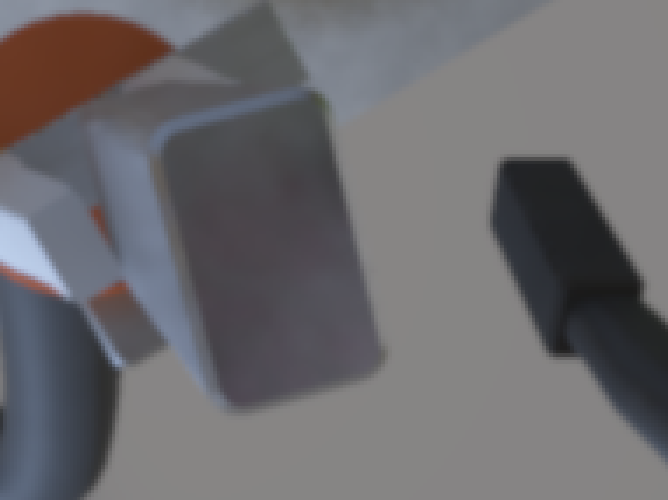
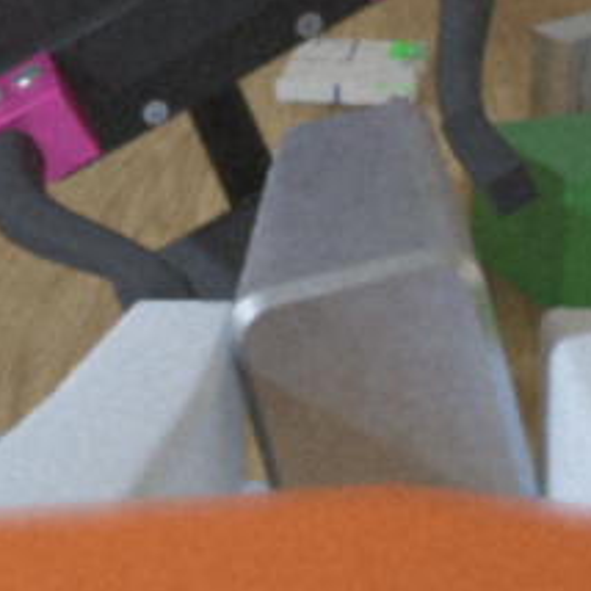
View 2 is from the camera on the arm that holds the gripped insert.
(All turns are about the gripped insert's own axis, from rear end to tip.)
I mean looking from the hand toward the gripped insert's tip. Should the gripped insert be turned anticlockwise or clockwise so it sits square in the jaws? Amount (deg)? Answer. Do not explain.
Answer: clockwise, 15 degrees
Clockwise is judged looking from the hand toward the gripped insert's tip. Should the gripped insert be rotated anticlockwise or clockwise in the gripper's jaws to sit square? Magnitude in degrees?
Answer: clockwise, 15 degrees
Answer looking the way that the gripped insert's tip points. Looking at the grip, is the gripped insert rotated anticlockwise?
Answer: yes
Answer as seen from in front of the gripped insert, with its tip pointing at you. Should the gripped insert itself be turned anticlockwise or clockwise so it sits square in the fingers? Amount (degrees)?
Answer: anticlockwise, 15 degrees
